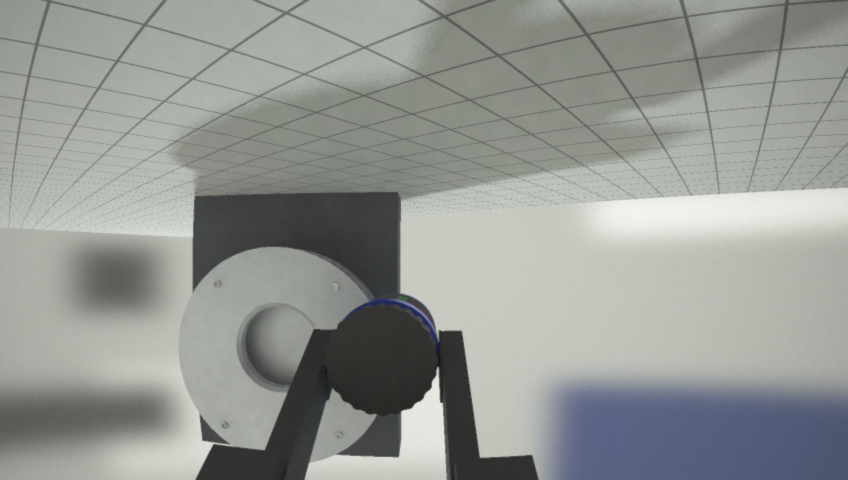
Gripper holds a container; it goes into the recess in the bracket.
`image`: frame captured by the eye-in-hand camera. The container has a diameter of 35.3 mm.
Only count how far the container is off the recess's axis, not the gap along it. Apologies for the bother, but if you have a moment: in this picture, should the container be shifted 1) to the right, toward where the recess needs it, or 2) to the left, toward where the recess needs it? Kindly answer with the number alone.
2
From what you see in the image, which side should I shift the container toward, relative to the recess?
The left
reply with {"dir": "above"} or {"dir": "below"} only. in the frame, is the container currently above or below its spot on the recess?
{"dir": "above"}
